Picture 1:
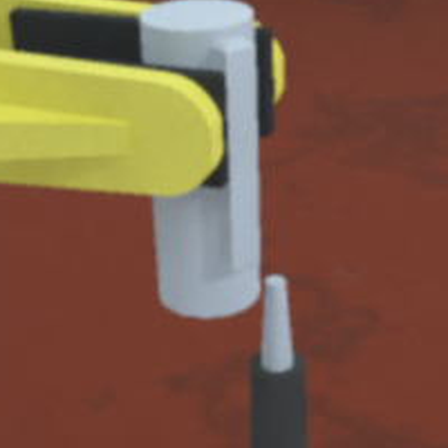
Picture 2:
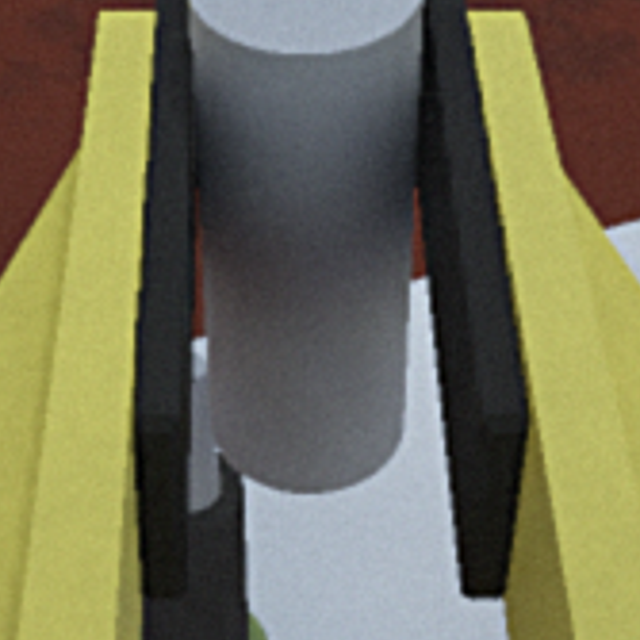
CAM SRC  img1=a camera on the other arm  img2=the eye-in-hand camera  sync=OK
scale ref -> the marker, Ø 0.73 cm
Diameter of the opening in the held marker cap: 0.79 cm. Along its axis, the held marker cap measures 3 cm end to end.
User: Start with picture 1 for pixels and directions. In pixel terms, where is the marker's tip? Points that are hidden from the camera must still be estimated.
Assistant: (275, 280)
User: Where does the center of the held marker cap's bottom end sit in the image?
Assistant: (209, 295)
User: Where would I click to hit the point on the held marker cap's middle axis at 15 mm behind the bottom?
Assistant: (203, 163)
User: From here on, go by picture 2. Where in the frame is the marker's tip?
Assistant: (188, 365)
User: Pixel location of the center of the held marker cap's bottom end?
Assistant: (307, 421)
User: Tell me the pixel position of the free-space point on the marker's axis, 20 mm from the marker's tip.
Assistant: (181, 97)
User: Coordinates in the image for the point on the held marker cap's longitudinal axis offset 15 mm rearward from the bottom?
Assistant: (306, 223)
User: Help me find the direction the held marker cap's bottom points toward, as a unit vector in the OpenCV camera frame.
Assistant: [0.03, 0.78, 0.63]
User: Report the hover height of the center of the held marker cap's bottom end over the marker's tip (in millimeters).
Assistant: 1.0
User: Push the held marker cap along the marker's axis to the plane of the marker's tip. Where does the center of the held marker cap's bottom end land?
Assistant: (307, 433)
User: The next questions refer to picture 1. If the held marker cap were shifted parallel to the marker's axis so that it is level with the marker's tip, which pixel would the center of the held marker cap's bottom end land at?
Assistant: (210, 302)
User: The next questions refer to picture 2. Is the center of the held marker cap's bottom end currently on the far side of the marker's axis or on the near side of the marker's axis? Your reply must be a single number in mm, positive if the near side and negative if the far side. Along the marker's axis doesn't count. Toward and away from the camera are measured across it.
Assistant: 5.1
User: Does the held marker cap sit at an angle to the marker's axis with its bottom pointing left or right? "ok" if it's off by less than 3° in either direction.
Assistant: ok
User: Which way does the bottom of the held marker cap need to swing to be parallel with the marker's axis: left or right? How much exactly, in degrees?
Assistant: 1° left
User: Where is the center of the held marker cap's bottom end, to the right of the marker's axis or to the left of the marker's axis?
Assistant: Right
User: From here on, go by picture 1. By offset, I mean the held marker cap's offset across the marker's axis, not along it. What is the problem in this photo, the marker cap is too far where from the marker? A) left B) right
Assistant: A
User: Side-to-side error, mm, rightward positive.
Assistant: -7.3 mm
